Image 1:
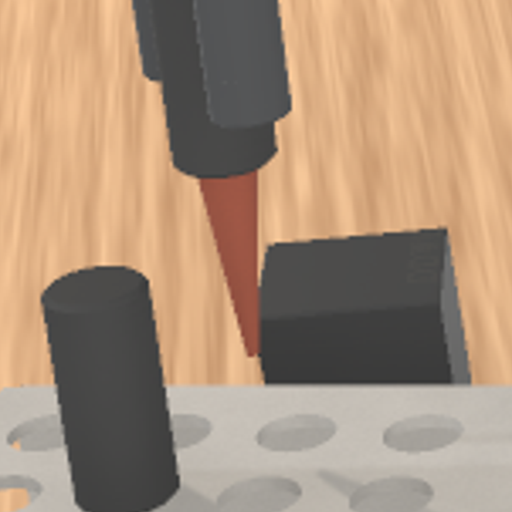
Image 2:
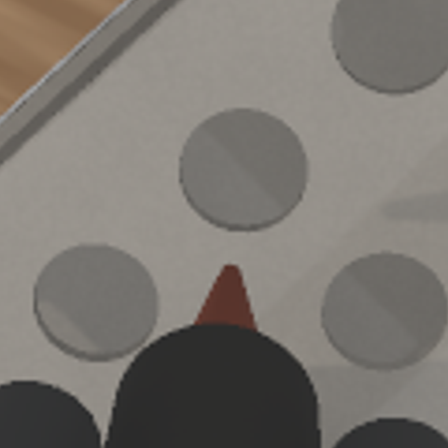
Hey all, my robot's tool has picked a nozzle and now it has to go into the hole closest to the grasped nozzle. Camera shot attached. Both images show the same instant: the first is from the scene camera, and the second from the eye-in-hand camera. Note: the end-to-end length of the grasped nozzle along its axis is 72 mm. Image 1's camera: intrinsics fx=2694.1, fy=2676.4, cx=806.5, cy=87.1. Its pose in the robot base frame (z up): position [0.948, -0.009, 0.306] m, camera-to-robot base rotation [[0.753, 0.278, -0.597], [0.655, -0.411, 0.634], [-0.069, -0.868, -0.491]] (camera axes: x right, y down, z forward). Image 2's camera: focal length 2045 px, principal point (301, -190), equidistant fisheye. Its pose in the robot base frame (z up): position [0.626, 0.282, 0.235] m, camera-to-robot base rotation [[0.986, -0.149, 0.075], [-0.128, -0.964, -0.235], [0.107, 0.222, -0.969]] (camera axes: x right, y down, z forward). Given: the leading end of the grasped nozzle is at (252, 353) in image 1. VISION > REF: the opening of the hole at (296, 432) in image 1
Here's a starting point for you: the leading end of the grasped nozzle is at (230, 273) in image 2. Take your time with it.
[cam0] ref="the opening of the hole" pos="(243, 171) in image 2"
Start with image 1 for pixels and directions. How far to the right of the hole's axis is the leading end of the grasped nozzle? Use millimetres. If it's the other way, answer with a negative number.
-5.3

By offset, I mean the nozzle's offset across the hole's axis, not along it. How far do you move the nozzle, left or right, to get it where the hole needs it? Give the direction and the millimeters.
5.3 mm right

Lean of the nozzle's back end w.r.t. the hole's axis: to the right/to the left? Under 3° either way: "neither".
neither

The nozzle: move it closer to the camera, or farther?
Farther

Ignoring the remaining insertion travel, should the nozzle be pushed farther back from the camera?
Yes.

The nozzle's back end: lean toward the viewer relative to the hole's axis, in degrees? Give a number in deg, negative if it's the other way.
0

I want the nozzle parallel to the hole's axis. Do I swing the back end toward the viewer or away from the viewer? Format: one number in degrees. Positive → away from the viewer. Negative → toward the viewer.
0
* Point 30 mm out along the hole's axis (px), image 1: (274, 270)
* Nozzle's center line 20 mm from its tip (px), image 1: (237, 243)
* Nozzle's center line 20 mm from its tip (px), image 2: (223, 348)
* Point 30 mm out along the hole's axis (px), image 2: (234, 265)
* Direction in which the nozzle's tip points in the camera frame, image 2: [0.00, -0.11, 0.99]
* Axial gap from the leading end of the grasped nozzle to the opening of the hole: 16.5 mm
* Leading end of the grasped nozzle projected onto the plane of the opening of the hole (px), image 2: (235, 221)
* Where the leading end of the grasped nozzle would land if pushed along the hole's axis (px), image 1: (265, 442)

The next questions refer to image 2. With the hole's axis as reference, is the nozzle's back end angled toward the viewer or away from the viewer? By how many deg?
0°

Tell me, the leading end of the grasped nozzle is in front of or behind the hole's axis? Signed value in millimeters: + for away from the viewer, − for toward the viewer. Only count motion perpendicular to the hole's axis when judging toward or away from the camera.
5.6
